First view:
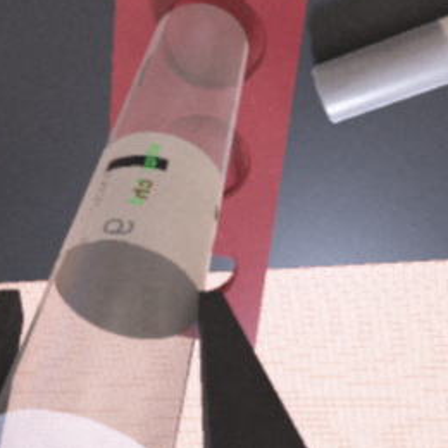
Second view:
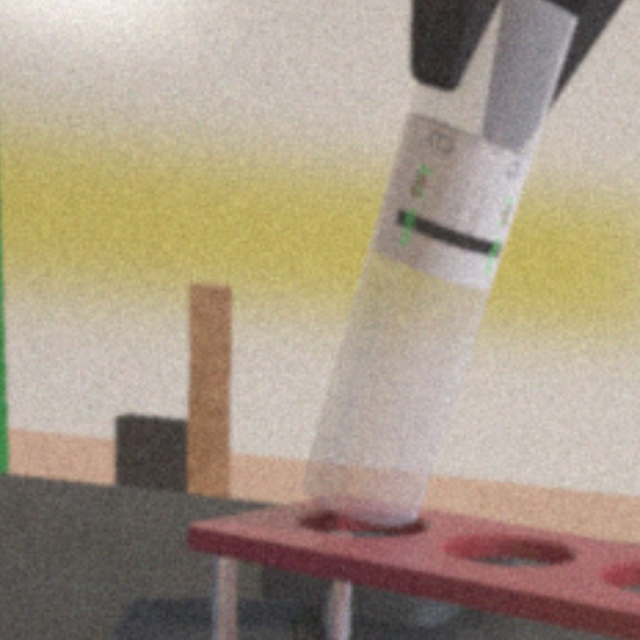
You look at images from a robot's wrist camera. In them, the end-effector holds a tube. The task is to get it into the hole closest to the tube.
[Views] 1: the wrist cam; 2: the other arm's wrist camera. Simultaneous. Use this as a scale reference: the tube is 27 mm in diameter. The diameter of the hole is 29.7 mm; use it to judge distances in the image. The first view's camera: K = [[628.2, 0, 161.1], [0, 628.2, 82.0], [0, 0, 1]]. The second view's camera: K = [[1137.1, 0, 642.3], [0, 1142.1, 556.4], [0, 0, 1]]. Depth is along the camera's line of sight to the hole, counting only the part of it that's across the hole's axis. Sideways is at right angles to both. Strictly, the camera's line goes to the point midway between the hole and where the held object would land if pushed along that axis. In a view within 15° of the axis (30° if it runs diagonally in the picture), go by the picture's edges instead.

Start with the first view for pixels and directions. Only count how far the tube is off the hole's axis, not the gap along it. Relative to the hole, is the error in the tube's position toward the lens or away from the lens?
Away from the lens
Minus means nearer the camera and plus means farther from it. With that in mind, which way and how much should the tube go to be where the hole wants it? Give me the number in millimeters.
-1.1 mm
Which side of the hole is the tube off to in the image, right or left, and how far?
Left, 2.3 mm
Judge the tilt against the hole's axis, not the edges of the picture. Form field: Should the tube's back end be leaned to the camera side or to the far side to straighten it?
The back end should be leaned 15° to the camera side.
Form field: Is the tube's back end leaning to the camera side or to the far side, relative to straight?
The back end leans 15° to the far side.
